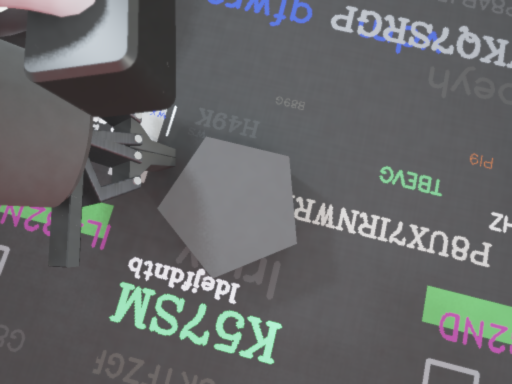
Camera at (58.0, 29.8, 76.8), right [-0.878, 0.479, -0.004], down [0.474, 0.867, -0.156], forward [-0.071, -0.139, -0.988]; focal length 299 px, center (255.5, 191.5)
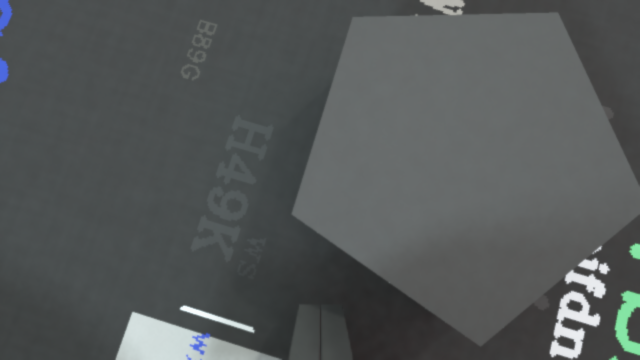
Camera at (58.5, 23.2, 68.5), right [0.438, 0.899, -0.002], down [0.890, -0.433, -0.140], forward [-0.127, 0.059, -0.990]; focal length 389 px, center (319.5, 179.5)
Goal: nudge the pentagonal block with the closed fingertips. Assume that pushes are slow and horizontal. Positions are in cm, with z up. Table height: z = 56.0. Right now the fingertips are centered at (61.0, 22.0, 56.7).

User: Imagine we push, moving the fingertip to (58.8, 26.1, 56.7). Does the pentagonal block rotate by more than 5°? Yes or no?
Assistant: No

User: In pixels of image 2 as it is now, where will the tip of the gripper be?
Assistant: (411, 202)

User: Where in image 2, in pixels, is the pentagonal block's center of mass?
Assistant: (444, 165)
